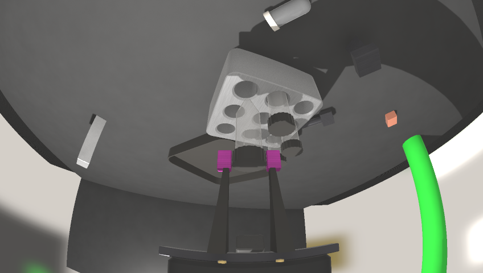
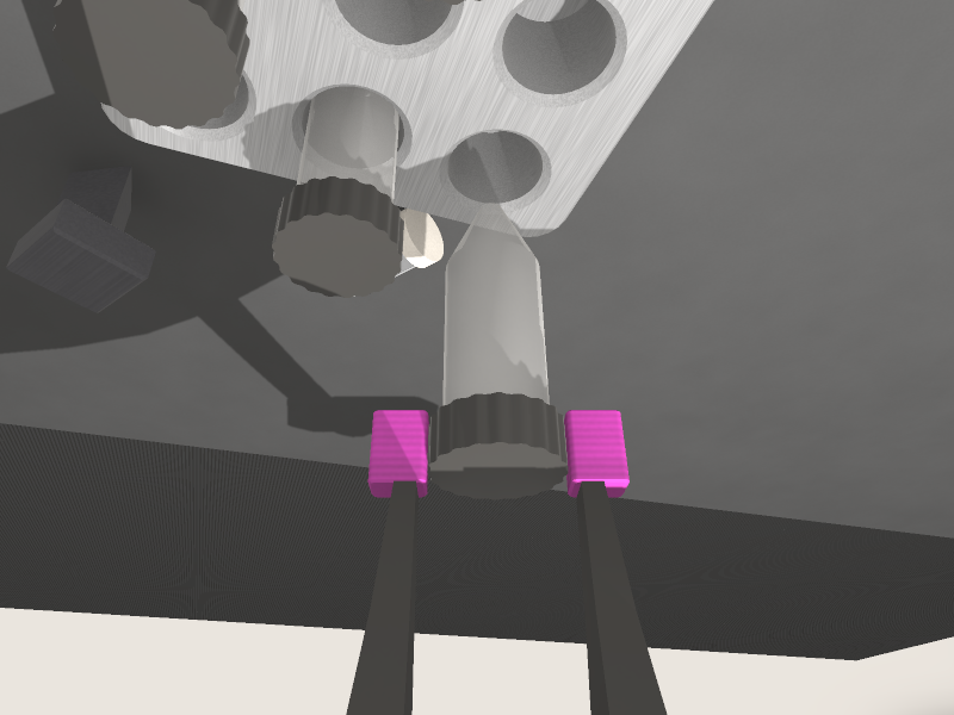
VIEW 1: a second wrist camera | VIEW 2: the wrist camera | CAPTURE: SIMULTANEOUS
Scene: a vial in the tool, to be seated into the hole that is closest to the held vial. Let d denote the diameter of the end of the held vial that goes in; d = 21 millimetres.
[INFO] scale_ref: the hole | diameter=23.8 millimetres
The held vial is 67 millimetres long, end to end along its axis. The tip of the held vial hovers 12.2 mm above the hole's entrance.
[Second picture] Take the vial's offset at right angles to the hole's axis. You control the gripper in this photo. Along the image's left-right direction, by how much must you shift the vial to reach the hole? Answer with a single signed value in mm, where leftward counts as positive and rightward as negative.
-1.3 mm
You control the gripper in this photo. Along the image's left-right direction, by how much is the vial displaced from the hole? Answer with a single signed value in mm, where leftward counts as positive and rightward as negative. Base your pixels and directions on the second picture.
+1.3 mm
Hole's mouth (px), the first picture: (245, 91)
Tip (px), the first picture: (247, 99)
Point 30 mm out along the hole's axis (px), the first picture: (246, 113)
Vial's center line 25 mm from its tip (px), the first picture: (248, 120)
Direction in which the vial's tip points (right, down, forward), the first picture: [0.00, -0.84, 0.55]
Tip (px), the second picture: (491, 210)
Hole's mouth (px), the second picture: (495, 174)
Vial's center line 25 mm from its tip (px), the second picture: (493, 293)
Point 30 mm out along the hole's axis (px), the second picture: (498, 268)
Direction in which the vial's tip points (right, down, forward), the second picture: [0.00, -0.84, 0.55]
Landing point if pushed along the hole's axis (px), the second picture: (489, 174)
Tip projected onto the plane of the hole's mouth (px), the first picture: (247, 91)
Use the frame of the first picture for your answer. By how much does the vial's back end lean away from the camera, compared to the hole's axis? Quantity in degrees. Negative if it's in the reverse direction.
0
